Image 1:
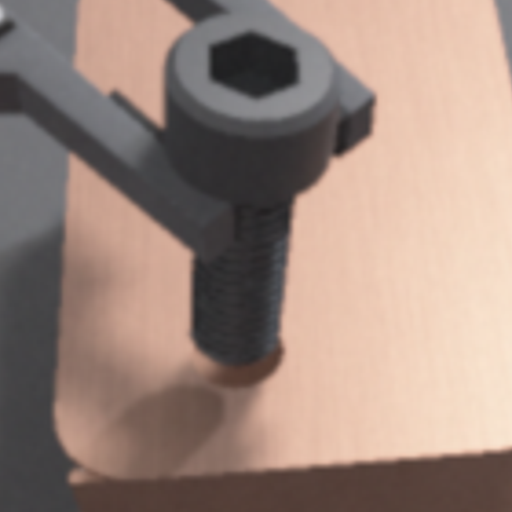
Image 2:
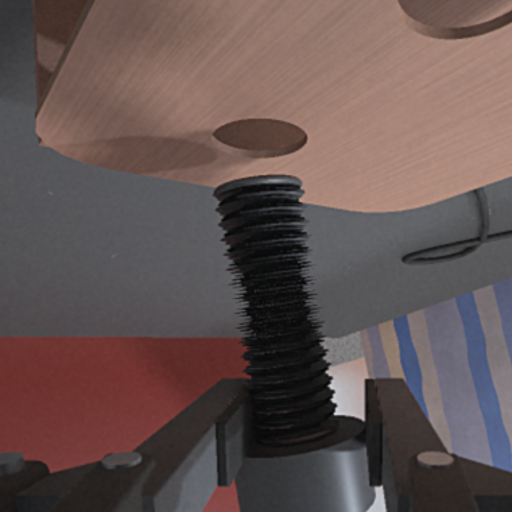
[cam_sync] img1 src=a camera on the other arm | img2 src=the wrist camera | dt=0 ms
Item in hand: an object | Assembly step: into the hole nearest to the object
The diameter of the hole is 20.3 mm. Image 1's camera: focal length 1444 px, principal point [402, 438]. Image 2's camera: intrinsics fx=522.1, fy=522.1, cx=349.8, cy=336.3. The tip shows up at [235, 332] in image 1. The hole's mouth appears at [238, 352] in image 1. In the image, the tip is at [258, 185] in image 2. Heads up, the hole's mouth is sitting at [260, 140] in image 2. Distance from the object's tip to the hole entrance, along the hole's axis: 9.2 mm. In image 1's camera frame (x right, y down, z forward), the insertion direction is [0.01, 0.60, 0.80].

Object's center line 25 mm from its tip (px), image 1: [240, 254]
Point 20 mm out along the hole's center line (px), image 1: [229, 291]
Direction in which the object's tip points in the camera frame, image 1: [-0.14, 0.56, 0.82]
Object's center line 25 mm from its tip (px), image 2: [276, 299]
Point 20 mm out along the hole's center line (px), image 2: [266, 232]
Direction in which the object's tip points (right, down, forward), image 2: [-0.14, -0.98, -0.09]
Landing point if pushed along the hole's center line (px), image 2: [255, 143]
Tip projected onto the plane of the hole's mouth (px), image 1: [239, 360]
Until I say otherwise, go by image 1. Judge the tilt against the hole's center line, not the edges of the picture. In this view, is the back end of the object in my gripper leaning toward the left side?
No
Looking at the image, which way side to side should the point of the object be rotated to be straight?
Right
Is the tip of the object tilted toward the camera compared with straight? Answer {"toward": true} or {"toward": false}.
{"toward": false}
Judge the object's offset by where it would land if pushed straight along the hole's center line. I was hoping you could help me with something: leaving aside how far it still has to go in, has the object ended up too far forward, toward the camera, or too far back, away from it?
forward
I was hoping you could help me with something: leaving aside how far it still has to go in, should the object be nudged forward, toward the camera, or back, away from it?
back
